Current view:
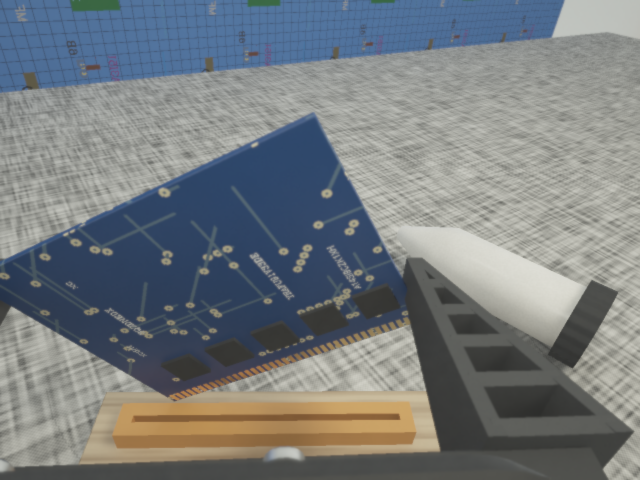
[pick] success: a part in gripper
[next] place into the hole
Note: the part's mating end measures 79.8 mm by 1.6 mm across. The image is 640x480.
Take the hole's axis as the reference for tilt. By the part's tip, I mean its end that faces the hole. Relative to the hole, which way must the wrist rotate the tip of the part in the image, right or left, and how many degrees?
Left, 30 degrees

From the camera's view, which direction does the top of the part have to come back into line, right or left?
Right

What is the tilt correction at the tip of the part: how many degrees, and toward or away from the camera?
10° toward the camera

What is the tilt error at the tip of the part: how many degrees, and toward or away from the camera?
10° away from the camera

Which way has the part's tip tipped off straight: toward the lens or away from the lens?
Away from the lens, by 10°.

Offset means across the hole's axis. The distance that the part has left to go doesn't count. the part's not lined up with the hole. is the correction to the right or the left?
to the left

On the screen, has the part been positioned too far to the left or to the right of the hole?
It has been positioned too far to the right.

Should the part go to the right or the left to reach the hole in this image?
The left

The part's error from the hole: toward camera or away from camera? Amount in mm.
Away from camera, 5.1 mm.

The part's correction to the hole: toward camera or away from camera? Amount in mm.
Toward camera, 5.1 mm.

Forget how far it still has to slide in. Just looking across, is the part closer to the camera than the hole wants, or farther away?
farther away
